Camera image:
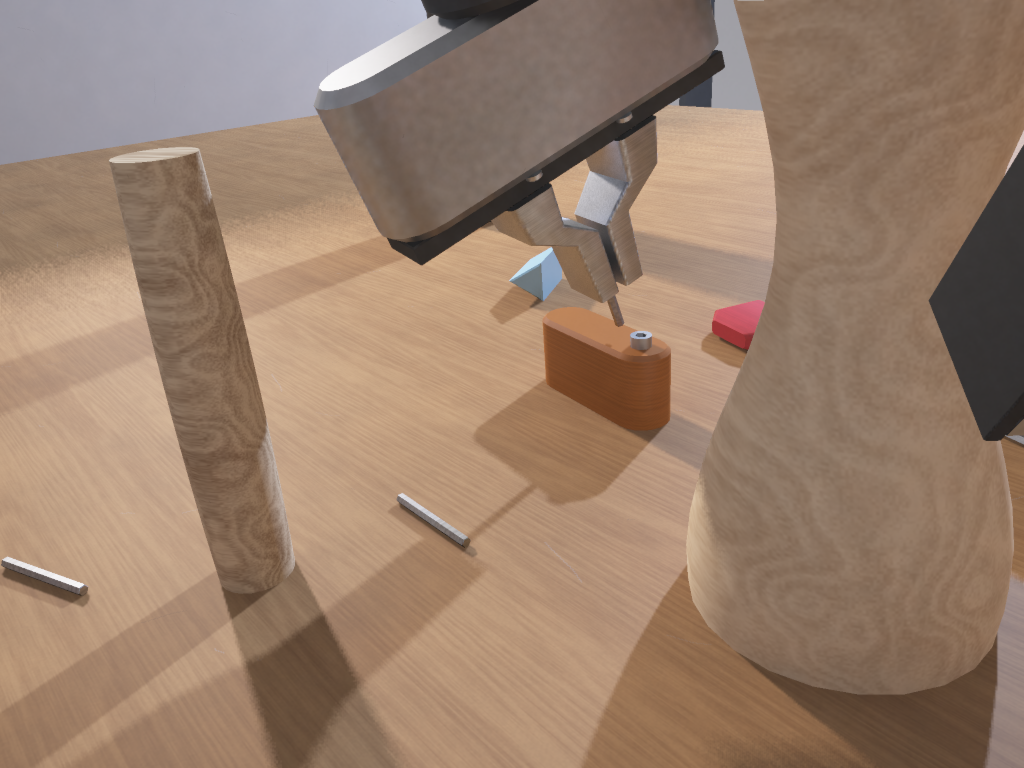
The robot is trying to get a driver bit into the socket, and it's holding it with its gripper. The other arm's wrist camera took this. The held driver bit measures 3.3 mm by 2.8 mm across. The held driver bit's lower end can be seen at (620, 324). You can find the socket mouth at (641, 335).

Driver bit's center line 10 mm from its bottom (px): (612, 301)
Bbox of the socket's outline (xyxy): [635, 332, 646, 337]
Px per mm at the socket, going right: 3.0
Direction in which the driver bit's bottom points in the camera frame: [0.34, 0.73, 0.59]

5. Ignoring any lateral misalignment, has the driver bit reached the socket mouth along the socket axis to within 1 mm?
Yes
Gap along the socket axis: 0.6 mm
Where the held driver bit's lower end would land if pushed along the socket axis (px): (620, 326)

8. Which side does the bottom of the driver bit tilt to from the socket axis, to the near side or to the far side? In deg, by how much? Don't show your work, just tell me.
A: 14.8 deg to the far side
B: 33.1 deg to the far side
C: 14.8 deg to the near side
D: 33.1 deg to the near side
A

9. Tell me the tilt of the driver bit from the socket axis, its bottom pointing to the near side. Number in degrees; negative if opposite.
-14.8

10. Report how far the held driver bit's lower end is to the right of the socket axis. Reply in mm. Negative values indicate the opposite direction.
-7.1

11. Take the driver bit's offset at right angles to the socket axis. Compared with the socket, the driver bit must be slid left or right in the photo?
Right

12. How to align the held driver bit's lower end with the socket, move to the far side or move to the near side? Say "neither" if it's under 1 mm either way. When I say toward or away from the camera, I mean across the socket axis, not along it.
Near side

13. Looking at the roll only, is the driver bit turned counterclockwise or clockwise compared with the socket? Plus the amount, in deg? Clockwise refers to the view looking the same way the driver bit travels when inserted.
Hard to tell from this view: probably between 13.0 deg clockwise and 37.0 deg counterclockwise. I'd look again from closer, or from another side.
